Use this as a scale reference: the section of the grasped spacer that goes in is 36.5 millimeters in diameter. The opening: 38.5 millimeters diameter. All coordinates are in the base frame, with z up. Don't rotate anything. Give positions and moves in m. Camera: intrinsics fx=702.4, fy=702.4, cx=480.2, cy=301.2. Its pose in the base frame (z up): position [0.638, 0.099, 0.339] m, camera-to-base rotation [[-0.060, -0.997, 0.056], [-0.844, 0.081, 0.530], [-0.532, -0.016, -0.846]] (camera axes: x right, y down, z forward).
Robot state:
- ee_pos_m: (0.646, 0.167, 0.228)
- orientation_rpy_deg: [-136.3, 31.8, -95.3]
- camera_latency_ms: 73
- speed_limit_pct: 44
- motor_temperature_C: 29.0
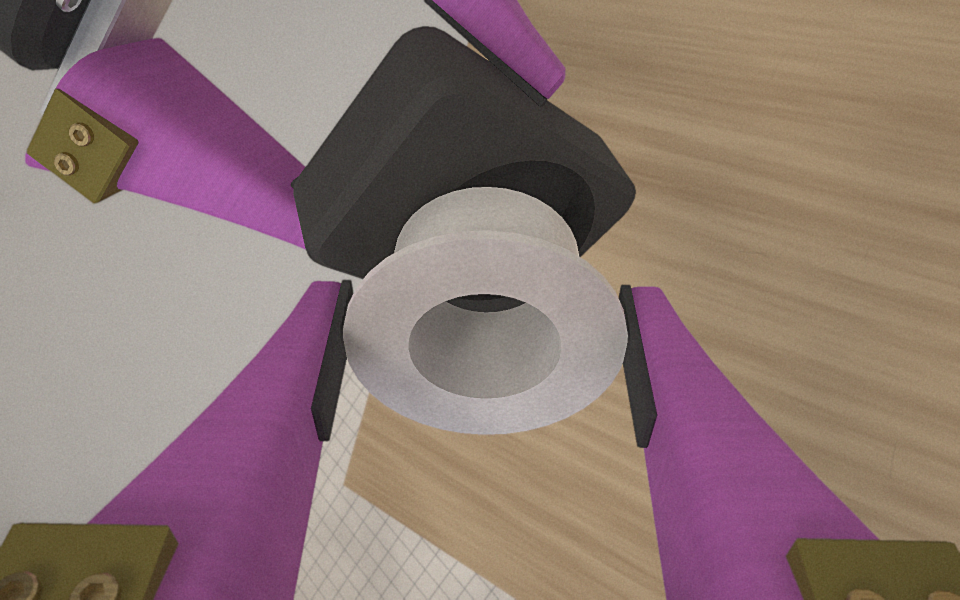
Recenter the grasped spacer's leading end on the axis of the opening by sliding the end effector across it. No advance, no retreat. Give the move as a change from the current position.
(0.001, -0.005, -0.005)
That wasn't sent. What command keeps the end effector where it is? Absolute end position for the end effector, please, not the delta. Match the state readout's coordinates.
(0.646, 0.167, 0.228)
